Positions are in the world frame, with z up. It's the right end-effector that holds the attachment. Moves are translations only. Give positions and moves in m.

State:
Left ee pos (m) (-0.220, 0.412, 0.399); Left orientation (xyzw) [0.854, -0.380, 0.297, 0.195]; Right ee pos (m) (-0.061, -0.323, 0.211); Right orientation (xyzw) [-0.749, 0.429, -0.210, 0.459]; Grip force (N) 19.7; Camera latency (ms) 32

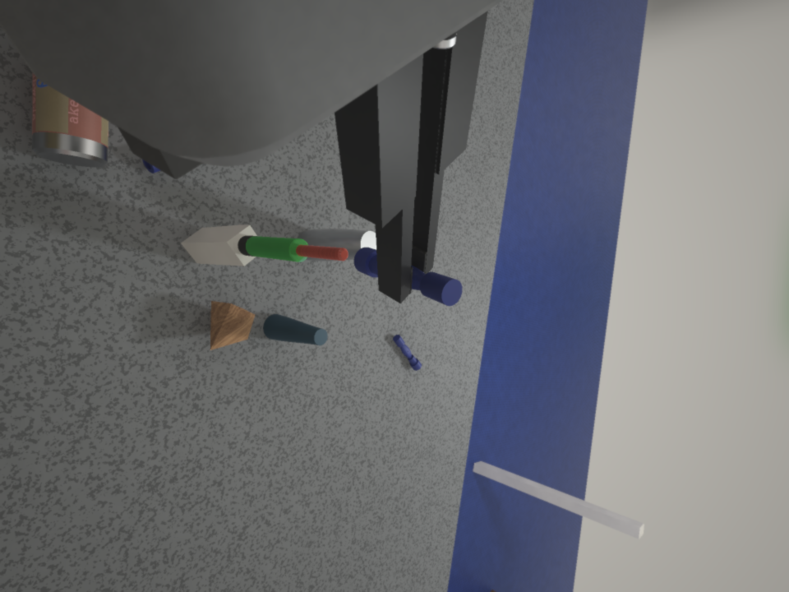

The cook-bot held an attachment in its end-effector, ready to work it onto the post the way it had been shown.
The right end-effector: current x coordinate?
-0.061

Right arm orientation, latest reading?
[-0.749, 0.429, -0.210, 0.459]

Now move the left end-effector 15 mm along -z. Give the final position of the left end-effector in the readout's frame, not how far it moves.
(-0.220, 0.412, 0.384)
